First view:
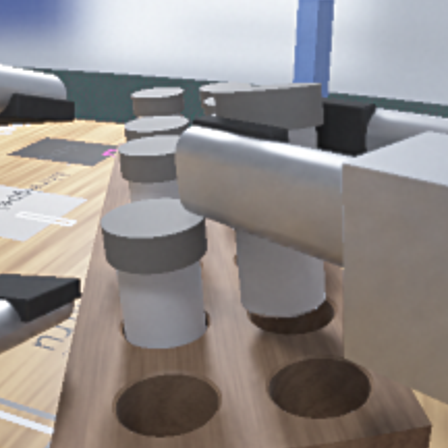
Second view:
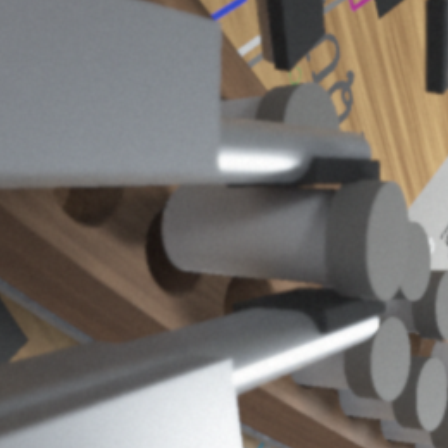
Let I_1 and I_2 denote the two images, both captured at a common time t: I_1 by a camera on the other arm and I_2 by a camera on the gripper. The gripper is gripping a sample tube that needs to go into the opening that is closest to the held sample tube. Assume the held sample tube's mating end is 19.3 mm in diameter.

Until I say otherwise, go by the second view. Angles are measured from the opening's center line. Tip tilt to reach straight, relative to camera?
7° away from the camera.
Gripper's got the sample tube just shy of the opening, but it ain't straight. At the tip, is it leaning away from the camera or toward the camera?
Toward
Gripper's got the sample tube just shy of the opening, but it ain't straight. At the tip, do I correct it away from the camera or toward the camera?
Away
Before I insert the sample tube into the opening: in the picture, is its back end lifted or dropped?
Dropped
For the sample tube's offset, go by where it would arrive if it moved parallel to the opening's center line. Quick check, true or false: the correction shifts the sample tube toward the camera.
False
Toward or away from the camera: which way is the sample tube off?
Toward the camera
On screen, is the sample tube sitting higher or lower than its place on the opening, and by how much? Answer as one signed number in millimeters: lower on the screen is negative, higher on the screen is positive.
+5 mm
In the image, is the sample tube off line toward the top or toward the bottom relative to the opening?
Toward the top
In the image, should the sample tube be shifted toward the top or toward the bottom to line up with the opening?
Toward the bottom
